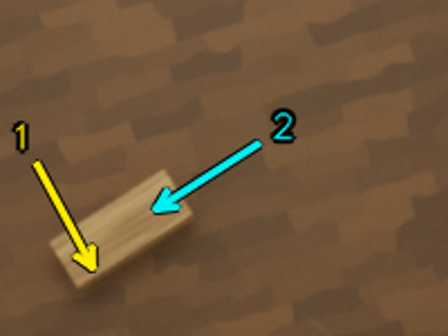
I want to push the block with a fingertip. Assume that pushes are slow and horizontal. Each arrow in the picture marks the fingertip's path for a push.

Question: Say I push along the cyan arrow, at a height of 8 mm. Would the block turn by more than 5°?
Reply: No

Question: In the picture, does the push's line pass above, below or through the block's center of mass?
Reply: Through it

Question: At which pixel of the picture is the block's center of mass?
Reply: (123, 230)

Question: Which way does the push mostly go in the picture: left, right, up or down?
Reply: left

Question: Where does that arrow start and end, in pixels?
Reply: From (257, 144) to (156, 208)
